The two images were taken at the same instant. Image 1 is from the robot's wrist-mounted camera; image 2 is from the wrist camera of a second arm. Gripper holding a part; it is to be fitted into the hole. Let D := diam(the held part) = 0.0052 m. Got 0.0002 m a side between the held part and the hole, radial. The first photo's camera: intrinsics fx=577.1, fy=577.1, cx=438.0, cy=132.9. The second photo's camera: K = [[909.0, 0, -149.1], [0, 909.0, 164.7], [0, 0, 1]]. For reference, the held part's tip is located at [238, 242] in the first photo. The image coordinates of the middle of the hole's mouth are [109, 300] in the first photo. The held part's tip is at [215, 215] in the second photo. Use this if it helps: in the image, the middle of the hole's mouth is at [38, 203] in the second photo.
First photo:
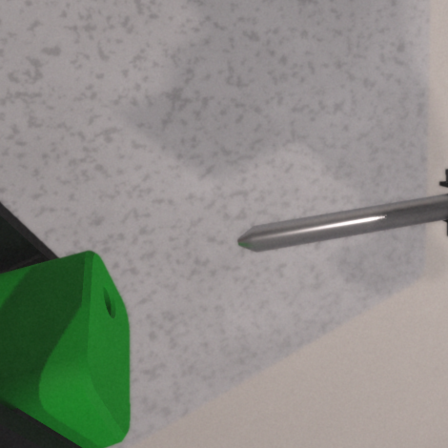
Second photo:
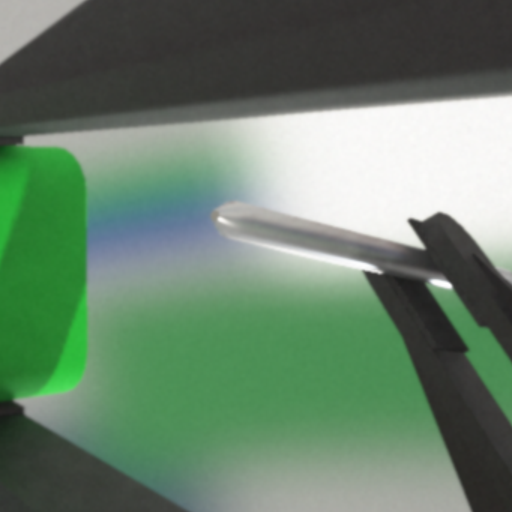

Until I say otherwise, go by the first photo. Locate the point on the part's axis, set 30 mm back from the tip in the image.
[393, 215]

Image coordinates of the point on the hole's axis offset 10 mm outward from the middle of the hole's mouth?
[166, 283]

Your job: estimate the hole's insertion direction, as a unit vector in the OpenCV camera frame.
[-0.92, 0.23, -0.32]

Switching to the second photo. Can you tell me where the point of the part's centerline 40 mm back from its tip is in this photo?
[397, 259]

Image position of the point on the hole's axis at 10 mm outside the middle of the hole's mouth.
[96, 202]

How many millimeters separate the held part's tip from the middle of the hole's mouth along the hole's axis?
24.6 mm

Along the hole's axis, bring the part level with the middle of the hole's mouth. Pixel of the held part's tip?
[75, 220]

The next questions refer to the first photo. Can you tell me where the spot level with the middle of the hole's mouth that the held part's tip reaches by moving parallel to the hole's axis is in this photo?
[95, 282]

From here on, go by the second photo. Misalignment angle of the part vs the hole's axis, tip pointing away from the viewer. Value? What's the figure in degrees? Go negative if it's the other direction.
+1

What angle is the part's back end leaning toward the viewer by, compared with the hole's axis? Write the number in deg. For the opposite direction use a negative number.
+1

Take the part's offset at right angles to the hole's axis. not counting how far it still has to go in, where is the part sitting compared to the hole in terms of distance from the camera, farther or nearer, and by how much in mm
nearer, 7.1 mm

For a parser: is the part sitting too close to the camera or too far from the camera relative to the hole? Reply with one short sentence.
It is too close to the camera.
